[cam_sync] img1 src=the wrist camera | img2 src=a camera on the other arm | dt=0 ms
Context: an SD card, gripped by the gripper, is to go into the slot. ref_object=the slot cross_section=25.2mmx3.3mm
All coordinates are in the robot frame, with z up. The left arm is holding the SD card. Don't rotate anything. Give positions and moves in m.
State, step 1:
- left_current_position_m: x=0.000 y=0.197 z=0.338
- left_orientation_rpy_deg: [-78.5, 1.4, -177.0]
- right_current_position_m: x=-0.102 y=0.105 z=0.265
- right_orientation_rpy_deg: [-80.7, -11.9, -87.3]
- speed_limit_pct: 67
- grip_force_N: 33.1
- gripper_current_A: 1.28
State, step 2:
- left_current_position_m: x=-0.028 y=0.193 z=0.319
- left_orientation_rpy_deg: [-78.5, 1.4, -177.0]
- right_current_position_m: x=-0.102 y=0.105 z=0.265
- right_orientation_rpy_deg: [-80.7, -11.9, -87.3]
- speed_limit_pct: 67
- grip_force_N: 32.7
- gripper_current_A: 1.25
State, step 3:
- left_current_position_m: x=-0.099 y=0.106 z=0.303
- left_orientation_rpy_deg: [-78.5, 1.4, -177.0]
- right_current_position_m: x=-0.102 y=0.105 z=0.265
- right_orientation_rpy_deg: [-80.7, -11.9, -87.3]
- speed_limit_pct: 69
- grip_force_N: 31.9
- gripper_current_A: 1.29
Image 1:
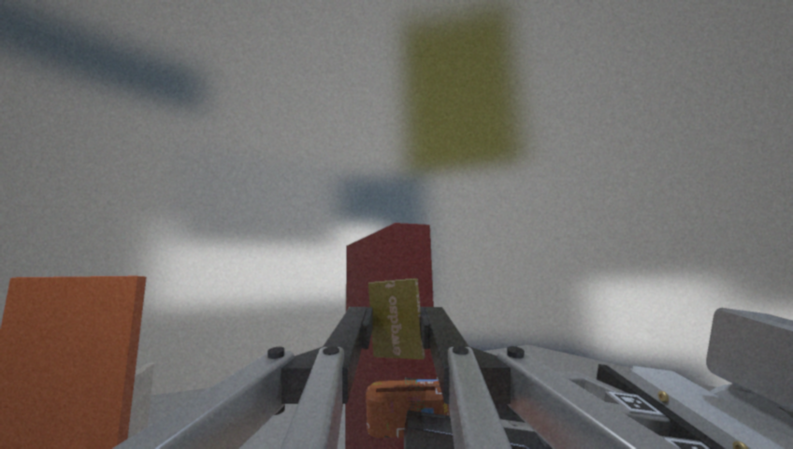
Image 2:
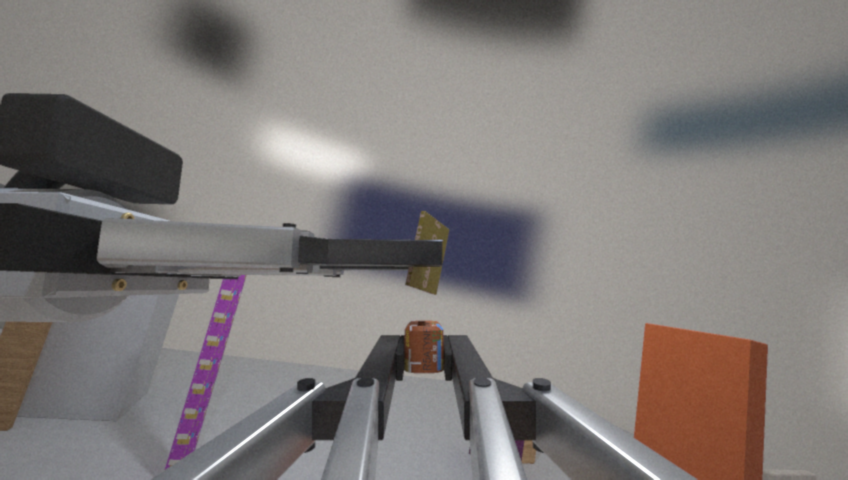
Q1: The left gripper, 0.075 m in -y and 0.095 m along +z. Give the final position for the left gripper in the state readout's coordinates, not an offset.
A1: x=-0.099 y=0.031 z=0.398
